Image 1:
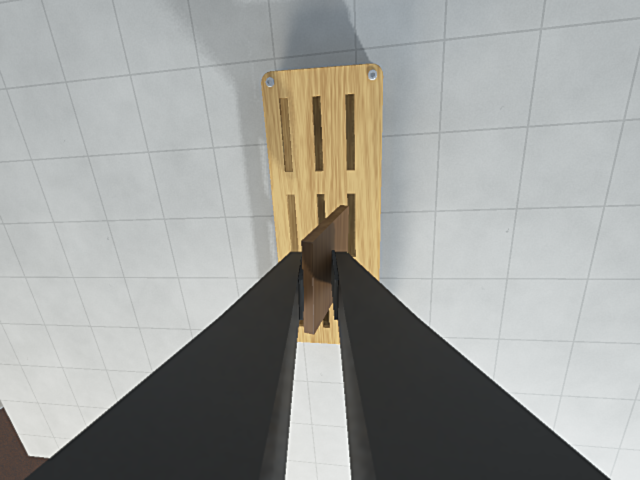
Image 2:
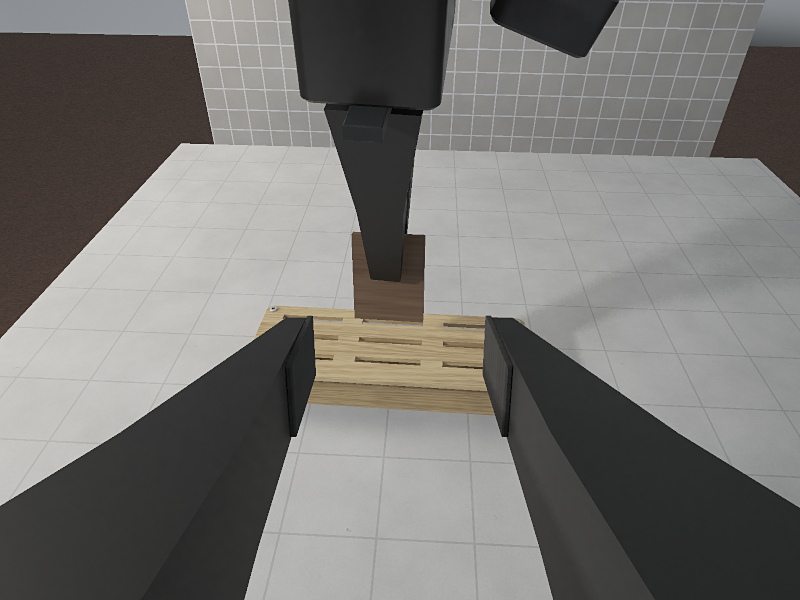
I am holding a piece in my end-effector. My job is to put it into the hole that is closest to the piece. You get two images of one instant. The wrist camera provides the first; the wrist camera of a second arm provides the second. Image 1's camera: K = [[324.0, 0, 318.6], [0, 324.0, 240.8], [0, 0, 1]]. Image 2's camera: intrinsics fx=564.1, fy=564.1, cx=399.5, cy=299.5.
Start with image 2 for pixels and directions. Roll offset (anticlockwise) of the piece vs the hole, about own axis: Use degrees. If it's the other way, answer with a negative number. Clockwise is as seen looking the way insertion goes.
-3
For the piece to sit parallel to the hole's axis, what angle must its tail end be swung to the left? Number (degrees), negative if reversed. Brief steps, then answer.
Leading end at (389, 318)
20 mm back along its center line: (388, 287)
If it were straight, that would be at (388, 291)
The difference has a component of 0.0 px to the right
At about 1.79 px/mm, that's 0.0 / 1.79 = 0.0 mm
Its tail end leans asin(0.0 / 20) = 0° that way
=> 0
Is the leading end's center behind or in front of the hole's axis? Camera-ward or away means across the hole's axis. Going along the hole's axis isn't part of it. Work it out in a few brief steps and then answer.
Image 2: leading end at (389, 318), hole at (387, 360)
Image 1: leading end at (343, 242), hole at (351, 226)
Let g be the gap along the axis, d the offset away from image 2's camera, and s the offset to the right in image 2
s ≈ 1.2 mm
In image 2 it looks 24.2 mm out along the axis: 0.72 g + 0.69 d = 24.2
In image 1 it looks -2.3 mm across the axis (right is positive): -0.96 d - 0.29 s = -2.3
Solving: g = 31.7 mm, d = 2.0 mm
=> behind
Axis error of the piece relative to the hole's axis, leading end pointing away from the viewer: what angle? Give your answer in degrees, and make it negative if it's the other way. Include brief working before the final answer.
Leading end at (389, 318)
20 mm back along its center line: (388, 287)
If it were straight, that would be at (388, 291)
The difference has a component of 4.0 px away from the viewer
At about 1.06 px/mm, that's 4.0 / 1.06 = 3.8 mm
Its tail end leans asin(3.8 / 20) = 11° that way, so its leading end points toward the viewer
=> -11
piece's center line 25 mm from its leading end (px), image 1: (329, 262)
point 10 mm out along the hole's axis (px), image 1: (350, 231)
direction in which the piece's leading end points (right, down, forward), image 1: [0.33, -0.35, 0.88]
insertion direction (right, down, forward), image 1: [0.15, -0.34, 0.93]
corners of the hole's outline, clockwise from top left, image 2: (355, 356), (420, 359), (420, 365), (354, 361)
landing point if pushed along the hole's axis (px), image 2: (389, 358)
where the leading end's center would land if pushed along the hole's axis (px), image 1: (347, 224)
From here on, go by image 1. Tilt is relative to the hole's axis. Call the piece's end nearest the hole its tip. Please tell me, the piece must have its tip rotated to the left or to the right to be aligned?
To the left.
